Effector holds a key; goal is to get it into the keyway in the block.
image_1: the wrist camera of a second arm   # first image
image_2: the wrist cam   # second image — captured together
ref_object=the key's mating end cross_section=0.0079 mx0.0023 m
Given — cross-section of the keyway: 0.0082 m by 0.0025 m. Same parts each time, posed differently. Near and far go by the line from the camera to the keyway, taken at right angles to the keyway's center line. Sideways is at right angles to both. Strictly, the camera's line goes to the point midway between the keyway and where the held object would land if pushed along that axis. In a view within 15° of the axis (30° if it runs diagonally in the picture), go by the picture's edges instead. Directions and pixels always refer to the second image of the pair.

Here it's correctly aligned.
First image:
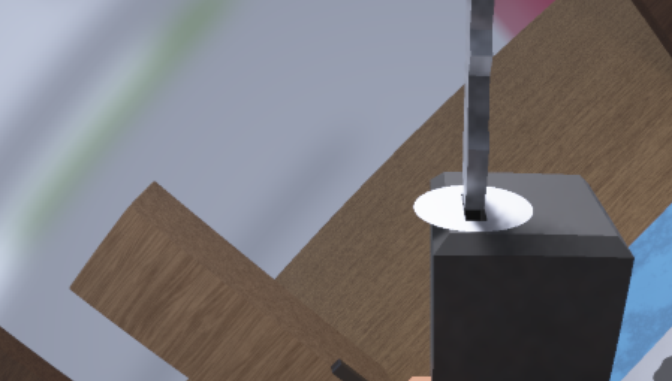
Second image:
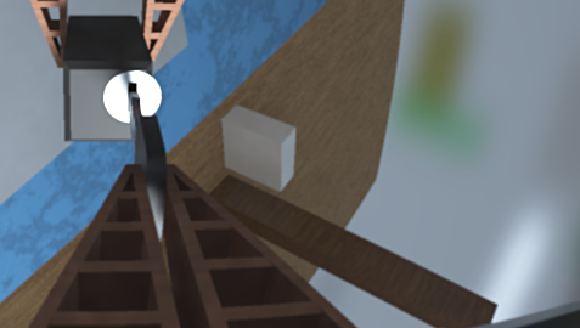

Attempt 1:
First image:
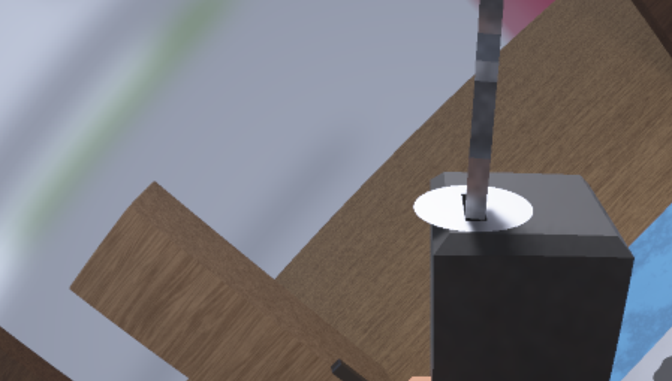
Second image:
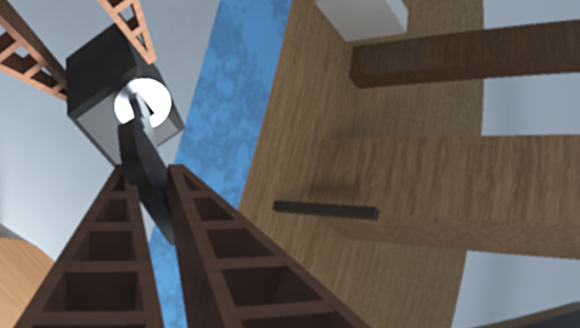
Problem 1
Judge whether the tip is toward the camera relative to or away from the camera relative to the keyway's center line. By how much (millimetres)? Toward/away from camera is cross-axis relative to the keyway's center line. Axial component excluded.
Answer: Toward, 2.6 mm

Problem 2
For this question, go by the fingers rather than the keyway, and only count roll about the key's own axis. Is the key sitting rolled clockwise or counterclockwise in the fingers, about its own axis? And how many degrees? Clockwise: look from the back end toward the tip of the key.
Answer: Counterclockwise, 31 degrees
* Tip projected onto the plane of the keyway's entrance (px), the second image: (136, 97)

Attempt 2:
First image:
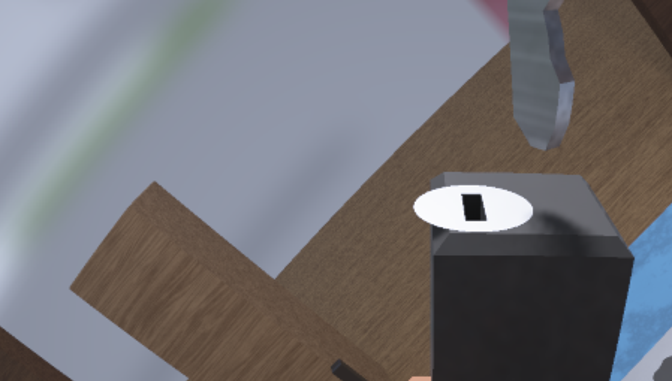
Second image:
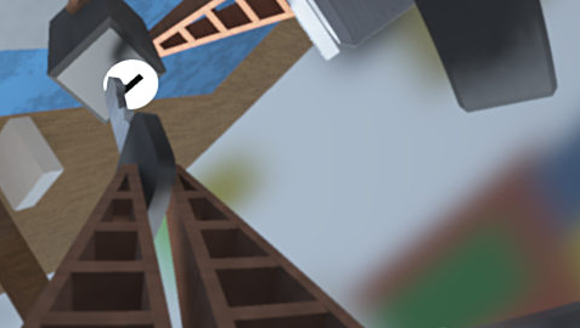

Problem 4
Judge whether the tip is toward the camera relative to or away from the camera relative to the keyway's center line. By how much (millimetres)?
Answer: Toward, 6.6 mm

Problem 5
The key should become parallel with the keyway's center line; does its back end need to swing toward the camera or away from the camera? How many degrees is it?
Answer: Toward, 5 degrees

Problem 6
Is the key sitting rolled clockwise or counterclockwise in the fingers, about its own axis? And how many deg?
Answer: Clockwise, 12 degrees
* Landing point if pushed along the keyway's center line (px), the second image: (108, 67)

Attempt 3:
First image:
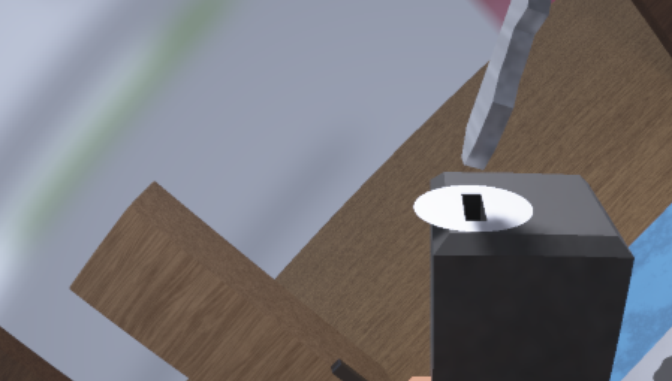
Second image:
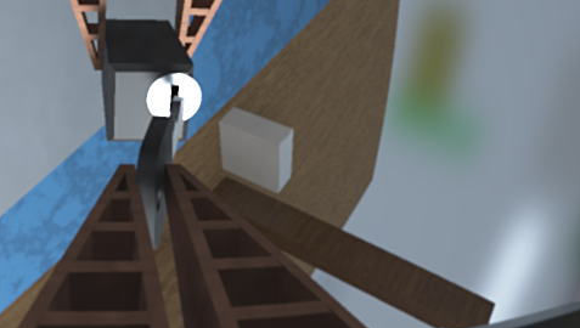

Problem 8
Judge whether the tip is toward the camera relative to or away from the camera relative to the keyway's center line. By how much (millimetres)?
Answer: Toward, 1.6 mm

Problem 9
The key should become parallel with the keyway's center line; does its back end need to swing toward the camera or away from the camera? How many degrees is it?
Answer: Away, 7 degrees

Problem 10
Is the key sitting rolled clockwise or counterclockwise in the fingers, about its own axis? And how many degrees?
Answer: Counterclockwise, 4 degrees
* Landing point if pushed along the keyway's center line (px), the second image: (176, 91)
